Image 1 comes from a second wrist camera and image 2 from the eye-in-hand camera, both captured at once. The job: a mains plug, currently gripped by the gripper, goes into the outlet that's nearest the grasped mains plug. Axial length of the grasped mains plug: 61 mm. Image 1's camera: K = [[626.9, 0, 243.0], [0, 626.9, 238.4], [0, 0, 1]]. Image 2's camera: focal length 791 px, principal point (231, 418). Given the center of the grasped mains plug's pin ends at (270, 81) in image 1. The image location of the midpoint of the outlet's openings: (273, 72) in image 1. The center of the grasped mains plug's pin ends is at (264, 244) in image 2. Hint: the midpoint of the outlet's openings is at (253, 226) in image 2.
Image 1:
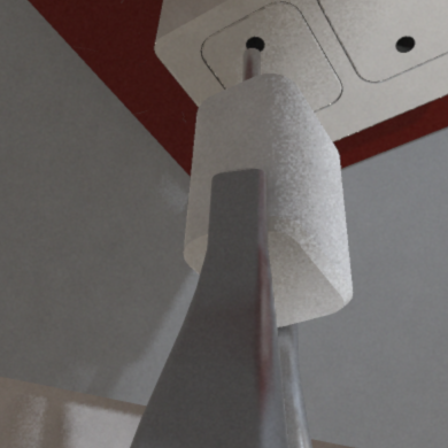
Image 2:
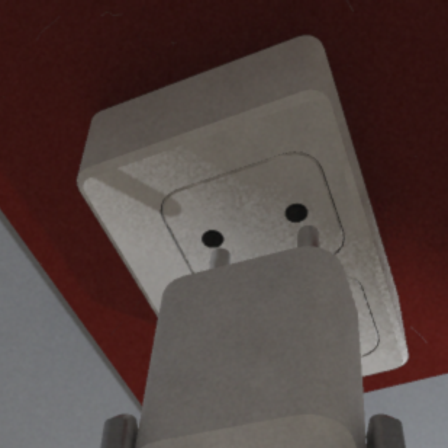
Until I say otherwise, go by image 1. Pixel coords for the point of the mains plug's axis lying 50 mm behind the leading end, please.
(271, 238)
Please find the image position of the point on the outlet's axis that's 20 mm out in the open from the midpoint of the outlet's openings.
(274, 121)
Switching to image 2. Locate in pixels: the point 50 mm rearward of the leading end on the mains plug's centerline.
(253, 430)
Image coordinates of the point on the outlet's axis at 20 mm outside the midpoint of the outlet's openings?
(253, 288)
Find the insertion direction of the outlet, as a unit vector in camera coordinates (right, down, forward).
[0.02, -0.77, 0.64]
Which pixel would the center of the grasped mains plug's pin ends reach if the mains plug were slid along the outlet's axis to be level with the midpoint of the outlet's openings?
(263, 223)
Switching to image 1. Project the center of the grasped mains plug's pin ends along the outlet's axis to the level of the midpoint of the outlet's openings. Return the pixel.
(269, 66)
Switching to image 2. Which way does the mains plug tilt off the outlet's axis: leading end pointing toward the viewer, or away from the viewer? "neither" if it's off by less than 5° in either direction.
neither
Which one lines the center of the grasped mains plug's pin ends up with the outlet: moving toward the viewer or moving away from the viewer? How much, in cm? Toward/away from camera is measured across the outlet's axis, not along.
Away, 0.06 cm
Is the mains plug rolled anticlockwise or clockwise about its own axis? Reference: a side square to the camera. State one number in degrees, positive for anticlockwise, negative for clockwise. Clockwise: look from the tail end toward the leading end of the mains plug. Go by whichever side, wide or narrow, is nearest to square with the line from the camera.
+21
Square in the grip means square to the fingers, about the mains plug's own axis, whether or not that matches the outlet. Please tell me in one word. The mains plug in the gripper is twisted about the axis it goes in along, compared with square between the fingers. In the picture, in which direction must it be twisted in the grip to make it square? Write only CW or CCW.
CW
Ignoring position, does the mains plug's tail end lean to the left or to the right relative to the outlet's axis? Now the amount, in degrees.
Left, 2°
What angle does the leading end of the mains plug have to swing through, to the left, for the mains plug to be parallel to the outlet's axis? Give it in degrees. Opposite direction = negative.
+2
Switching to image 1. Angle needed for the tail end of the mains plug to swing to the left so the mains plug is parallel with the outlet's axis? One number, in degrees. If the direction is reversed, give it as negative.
0
